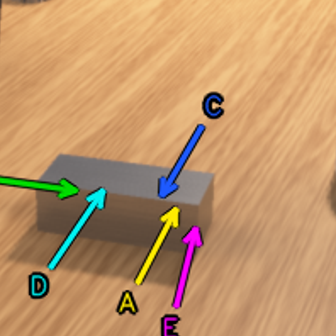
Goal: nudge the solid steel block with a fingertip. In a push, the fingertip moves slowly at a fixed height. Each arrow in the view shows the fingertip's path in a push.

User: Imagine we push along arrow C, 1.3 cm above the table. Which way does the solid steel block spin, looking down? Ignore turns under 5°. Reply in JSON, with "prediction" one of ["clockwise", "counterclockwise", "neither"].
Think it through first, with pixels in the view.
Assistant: The push goes from [201, 127] to [162, 194].
In the view, it goes mostly down.
The center of mass is at [125, 202]. Projected to the push's height, it's at [125, 192].
The push's line passes right of the center of mass.
Pushing down, right of the center of mass, turns it clockwise.
Answer: {"prediction": "clockwise"}
